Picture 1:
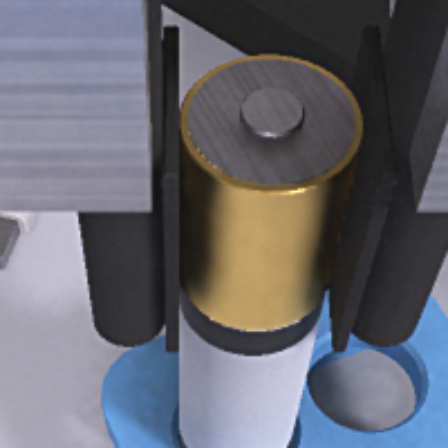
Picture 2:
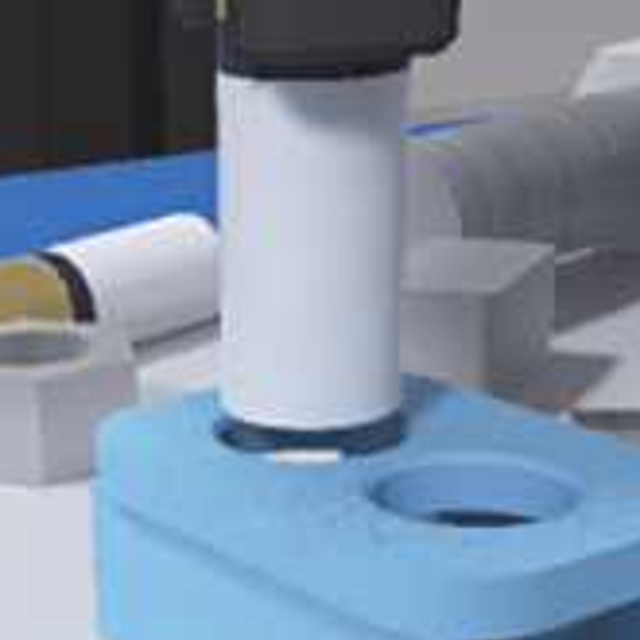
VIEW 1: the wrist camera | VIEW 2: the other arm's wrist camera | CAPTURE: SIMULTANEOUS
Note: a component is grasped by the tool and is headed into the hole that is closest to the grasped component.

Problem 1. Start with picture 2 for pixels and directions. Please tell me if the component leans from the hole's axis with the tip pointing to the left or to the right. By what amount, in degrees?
0 degrees

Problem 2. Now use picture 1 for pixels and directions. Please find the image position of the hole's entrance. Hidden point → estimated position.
(236, 428)

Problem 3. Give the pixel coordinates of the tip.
(235, 421)

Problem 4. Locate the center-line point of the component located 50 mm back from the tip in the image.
(257, 238)

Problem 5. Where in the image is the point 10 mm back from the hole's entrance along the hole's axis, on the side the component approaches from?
(239, 401)

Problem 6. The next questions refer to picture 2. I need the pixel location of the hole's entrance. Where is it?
(312, 427)

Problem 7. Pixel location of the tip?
(310, 403)

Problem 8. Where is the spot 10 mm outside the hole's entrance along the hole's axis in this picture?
(313, 345)

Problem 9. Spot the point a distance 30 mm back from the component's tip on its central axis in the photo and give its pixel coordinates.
(313, 142)

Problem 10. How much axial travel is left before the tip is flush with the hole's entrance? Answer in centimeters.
0.29 cm

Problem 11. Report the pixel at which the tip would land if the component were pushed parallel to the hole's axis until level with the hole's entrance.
(310, 427)

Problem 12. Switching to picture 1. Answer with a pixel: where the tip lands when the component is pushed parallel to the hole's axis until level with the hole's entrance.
(235, 429)
